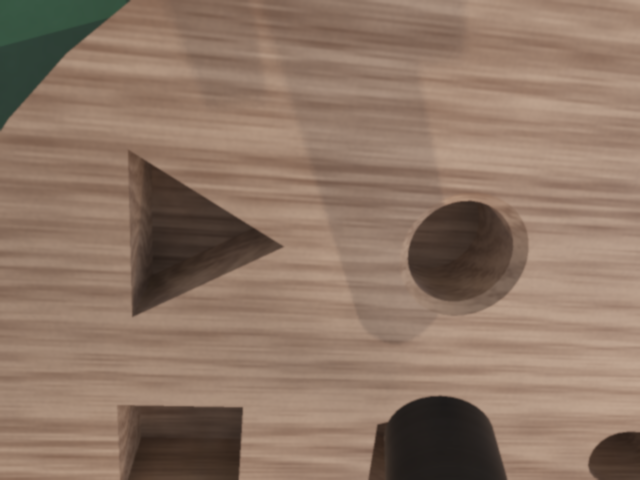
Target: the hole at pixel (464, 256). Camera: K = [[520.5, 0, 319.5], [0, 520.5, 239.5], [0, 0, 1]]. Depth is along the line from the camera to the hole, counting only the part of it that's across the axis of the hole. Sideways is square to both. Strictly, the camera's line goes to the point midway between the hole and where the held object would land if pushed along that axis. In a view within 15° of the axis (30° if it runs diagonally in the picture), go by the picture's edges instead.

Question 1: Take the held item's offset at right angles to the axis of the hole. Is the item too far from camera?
Yes
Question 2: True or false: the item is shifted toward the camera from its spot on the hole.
False
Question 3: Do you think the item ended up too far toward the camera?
No
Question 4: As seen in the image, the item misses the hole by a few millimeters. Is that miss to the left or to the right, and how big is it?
To the left, 20.9 mm
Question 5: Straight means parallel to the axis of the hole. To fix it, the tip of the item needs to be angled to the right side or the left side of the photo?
It needs to be angled to the left side.
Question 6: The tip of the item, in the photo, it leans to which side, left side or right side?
right
